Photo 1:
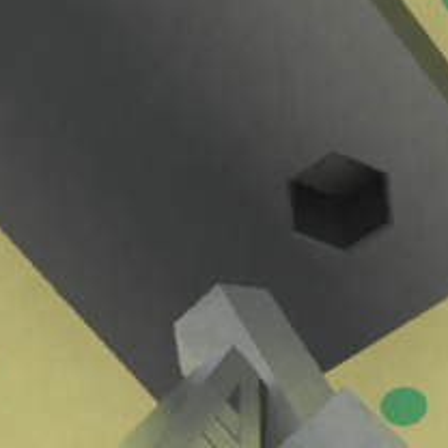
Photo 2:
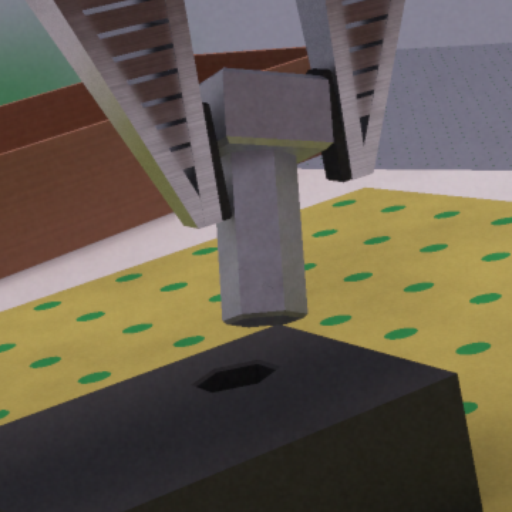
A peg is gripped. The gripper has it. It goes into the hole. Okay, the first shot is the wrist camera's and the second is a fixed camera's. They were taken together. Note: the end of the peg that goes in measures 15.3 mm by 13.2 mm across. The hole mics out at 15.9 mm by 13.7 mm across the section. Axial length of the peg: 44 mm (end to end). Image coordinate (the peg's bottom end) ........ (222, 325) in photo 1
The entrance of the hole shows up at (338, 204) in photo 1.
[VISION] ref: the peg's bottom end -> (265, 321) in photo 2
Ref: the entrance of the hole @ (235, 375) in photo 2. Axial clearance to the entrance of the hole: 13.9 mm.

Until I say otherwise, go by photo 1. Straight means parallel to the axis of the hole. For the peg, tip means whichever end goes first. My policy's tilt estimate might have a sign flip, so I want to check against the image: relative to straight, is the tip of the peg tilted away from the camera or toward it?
The tip is tilted toward the camera.
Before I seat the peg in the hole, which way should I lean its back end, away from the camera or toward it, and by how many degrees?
Toward the camera, by 4 degrees.
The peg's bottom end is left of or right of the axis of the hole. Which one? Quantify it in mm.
15.7 mm left
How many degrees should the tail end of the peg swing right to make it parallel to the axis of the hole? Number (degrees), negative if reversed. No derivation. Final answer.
-25
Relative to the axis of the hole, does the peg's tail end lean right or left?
Right
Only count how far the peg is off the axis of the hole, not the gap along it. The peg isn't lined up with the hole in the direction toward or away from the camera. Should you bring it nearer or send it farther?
Nearer
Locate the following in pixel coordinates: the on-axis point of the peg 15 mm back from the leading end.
(265, 401)
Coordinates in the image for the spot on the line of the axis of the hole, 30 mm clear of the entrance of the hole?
(347, 335)
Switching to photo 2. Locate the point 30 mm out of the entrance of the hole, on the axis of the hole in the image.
(203, 223)
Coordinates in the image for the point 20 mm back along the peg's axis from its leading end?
(258, 211)
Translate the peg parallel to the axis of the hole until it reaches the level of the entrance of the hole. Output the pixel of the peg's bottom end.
(280, 394)
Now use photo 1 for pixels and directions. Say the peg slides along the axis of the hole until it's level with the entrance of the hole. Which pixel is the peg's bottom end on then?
(228, 266)
